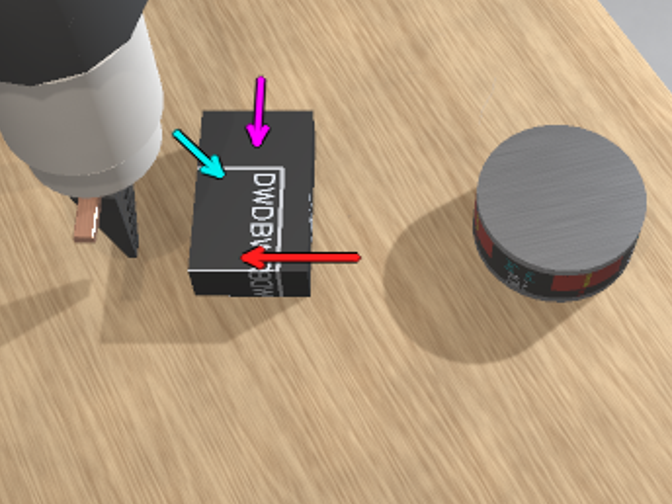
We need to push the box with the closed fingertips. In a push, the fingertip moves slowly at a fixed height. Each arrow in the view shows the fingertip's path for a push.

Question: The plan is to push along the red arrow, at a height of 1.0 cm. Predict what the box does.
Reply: It slides, and turns clockwise by about 30° (seen from above).
